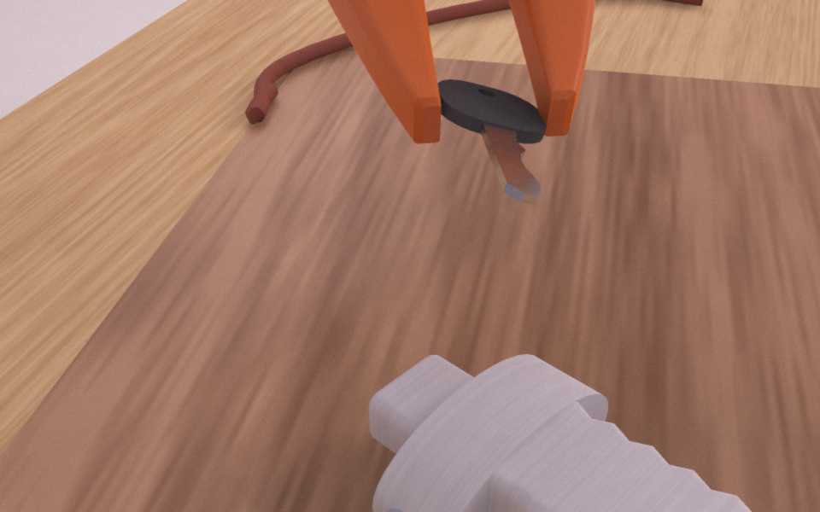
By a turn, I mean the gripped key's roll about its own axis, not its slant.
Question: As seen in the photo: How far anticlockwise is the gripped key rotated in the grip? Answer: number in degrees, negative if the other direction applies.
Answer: -17.7
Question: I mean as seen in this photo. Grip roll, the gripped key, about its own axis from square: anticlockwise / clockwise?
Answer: Clockwise
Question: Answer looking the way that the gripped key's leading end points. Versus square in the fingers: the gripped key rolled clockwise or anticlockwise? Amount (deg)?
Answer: 17.7 deg anticlockwise
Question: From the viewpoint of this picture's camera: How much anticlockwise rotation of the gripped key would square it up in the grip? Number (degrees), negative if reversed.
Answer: 17.7
